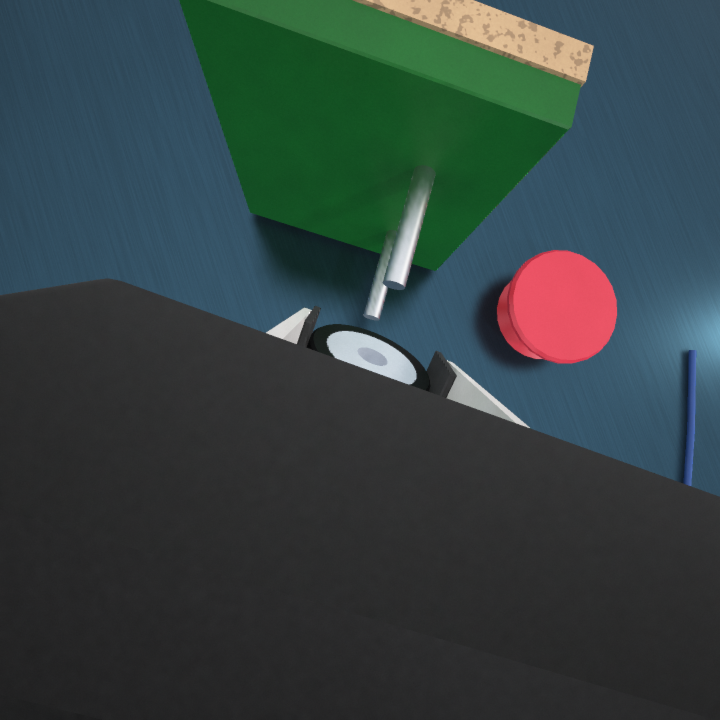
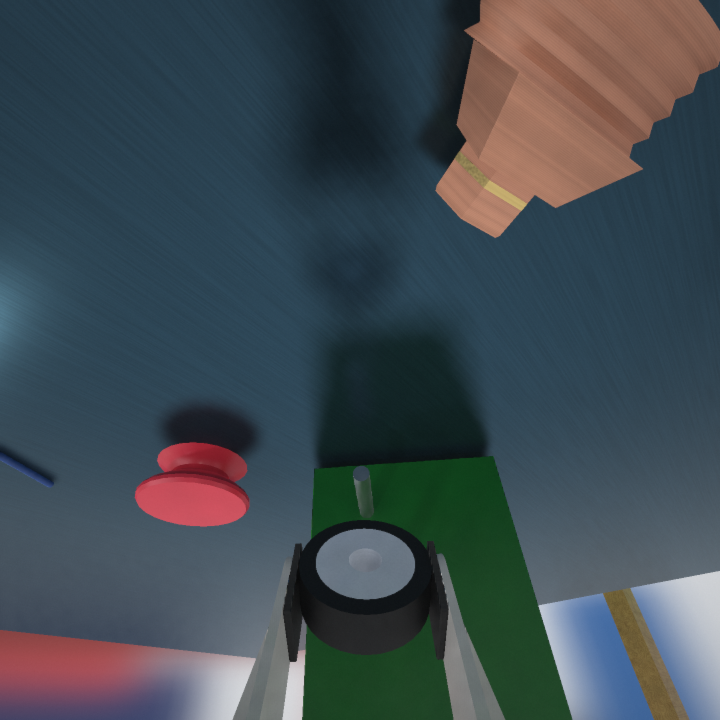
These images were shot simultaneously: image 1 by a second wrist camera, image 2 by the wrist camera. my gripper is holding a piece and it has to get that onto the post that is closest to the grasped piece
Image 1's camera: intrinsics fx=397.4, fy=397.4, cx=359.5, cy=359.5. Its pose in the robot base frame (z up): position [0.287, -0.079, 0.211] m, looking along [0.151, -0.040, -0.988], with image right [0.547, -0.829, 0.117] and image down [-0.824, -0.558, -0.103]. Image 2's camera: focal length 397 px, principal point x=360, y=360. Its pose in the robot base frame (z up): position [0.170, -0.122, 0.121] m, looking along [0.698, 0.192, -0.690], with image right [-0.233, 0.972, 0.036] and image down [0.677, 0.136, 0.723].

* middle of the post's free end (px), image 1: x=393, y=285
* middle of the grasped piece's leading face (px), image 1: x=372, y=356
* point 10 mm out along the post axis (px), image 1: x=386, y=313
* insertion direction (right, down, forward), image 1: [0.27, -0.95, 0.13]
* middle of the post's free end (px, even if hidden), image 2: x=366, y=601
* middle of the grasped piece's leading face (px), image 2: x=364, y=596
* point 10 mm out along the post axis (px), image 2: x=364, y=594
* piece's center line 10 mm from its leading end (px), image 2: x=365, y=569
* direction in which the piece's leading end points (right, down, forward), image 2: [-0.01, 0.98, 0.21]
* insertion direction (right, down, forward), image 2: [0.08, 0.69, 0.72]
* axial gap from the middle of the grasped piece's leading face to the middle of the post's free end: 25.7 mm
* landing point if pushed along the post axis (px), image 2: x=369, y=614
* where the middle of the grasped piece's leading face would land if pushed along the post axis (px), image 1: x=393, y=280
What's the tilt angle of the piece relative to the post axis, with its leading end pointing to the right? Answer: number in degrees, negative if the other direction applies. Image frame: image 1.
9
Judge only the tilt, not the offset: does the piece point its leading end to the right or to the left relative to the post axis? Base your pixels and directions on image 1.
right
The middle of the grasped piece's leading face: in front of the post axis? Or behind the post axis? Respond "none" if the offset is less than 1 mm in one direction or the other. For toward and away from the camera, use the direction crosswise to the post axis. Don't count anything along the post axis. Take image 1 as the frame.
in front
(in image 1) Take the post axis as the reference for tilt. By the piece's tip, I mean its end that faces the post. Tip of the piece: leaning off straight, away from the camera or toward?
Toward
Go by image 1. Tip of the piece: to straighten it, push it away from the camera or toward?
Away
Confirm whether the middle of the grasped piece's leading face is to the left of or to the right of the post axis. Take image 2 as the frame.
right
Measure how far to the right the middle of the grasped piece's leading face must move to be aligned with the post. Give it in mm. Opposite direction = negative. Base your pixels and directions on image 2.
-1.2
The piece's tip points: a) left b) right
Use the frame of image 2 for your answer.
a
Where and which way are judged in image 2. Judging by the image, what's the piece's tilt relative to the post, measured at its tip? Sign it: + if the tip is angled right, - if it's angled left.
-4°
